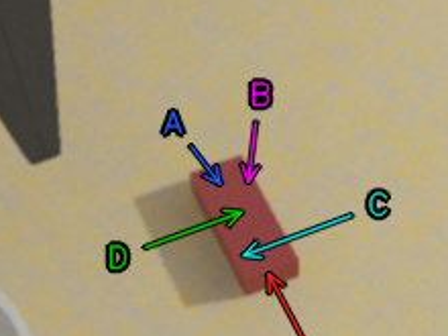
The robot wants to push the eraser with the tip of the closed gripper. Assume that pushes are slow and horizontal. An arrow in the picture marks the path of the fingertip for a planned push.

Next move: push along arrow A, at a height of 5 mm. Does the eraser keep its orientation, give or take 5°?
Yes.
